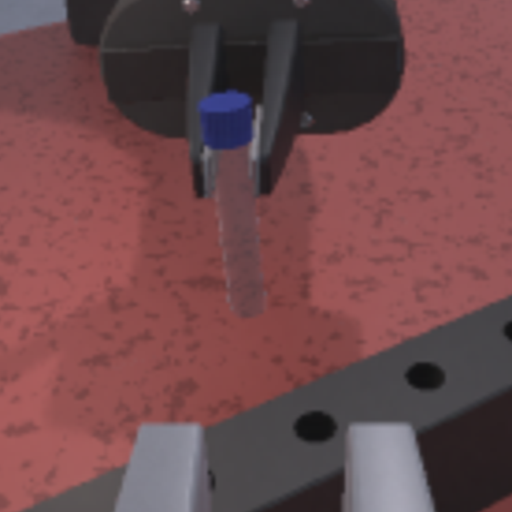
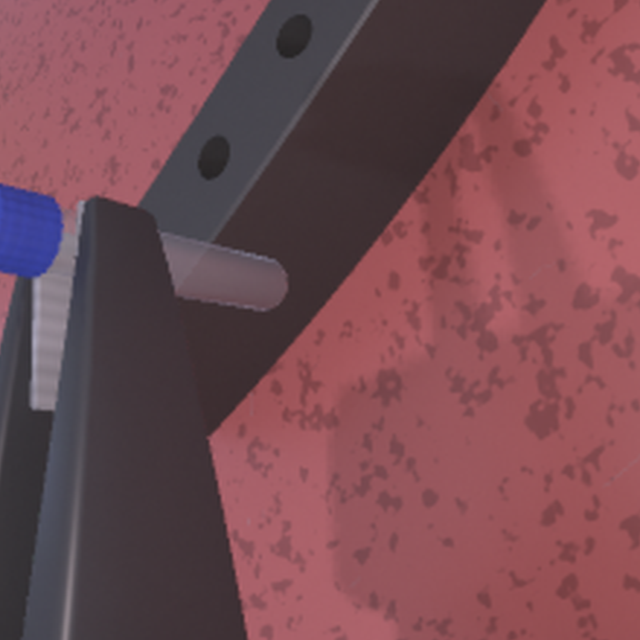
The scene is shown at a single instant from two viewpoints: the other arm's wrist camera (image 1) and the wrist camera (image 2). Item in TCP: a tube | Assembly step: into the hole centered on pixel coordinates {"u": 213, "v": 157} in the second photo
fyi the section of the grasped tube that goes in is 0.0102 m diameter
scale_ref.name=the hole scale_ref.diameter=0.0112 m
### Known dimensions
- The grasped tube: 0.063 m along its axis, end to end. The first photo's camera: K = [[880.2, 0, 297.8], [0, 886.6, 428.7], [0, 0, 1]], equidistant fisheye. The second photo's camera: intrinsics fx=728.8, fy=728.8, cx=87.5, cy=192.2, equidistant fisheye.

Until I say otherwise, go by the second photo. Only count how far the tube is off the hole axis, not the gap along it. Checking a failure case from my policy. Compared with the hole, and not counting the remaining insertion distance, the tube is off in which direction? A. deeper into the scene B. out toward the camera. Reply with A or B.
B
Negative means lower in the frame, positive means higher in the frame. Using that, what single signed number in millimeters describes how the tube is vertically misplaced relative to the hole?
-22 mm
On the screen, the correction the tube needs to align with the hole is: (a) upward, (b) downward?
(a) upward
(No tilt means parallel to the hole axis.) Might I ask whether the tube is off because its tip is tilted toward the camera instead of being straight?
No
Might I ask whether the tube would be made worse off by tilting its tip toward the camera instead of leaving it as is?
No
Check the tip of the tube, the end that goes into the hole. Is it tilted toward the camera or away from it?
Away from it
